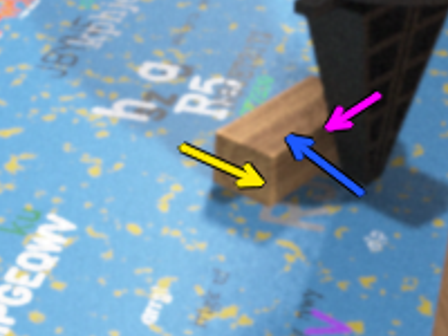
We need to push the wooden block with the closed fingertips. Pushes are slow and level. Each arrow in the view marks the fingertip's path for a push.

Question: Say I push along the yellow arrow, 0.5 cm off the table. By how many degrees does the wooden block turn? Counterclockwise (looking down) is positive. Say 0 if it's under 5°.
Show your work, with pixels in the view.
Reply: The push goes from (183, 147) to (259, 182).
In the view, it goes mostly right.
The center of mass is at (291, 138). Projected to the push's height, it's at (290, 152).
The push's line passes below the center of mass.
Pushing right, below the center of mass, turns it counterclockwise.
Answer: 36
